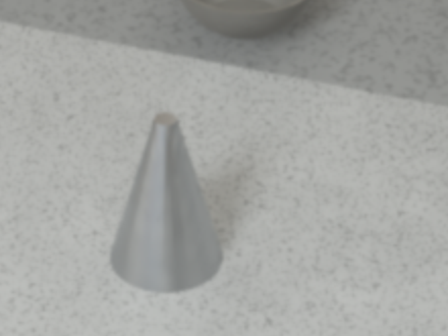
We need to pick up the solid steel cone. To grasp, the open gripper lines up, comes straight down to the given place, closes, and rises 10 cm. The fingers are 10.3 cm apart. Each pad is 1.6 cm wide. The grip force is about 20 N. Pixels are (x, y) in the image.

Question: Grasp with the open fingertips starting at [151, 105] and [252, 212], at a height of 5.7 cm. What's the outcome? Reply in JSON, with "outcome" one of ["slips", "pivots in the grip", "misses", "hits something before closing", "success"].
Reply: {"outcome": "slips"}
